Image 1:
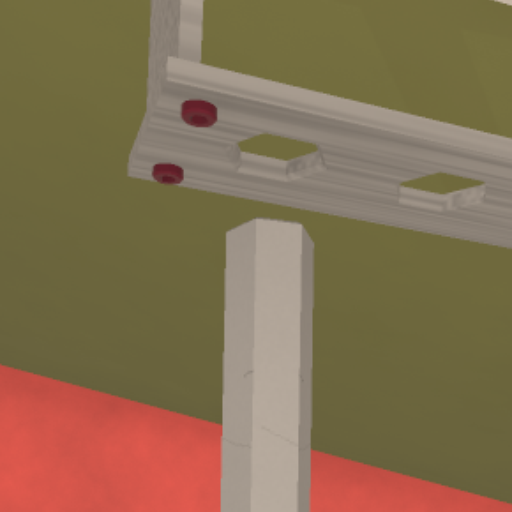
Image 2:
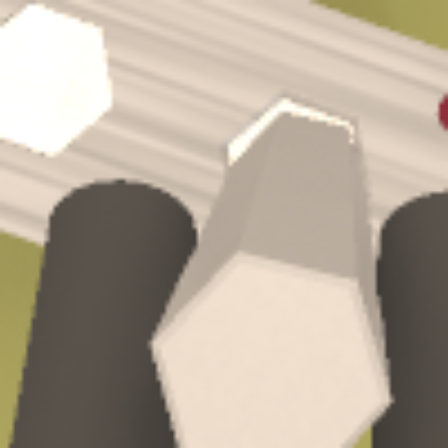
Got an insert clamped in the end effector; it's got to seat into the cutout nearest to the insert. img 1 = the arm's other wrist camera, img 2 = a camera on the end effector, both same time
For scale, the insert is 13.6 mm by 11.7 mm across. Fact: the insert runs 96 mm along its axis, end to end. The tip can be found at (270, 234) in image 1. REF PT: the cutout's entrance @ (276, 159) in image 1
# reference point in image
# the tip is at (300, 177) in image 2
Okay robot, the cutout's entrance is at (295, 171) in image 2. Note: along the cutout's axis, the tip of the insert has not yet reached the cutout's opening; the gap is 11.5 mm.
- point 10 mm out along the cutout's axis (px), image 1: (273, 225)
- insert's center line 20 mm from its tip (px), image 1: (268, 364)
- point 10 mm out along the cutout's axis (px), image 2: (297, 174)
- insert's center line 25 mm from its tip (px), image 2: (295, 209)
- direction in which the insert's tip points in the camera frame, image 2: [-0.04, 0.11, 0.99]
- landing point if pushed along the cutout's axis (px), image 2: (298, 174)
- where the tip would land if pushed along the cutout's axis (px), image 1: (274, 158)

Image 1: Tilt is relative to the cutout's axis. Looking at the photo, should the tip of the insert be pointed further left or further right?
It should be pointed further right.

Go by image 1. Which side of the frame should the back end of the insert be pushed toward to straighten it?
Left

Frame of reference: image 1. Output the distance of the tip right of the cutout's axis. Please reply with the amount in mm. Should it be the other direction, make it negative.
-0.3

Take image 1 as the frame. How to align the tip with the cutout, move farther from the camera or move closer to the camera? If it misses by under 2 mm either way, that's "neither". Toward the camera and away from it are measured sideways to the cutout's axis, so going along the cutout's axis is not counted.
neither

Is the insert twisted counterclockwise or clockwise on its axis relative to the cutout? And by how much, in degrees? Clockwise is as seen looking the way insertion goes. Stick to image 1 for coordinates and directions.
6° counterclockwise

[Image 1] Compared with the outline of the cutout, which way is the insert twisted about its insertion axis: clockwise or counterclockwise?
It's twisted counterclockwise.

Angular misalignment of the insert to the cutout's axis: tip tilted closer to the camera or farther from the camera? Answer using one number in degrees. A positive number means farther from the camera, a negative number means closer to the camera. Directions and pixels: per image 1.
5

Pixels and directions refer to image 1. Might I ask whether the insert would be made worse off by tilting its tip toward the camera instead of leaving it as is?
No

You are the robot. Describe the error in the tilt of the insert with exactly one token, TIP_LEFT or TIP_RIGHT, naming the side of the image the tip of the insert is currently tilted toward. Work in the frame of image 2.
TIP_RIGHT

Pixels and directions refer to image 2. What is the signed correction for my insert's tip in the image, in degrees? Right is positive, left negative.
-2°
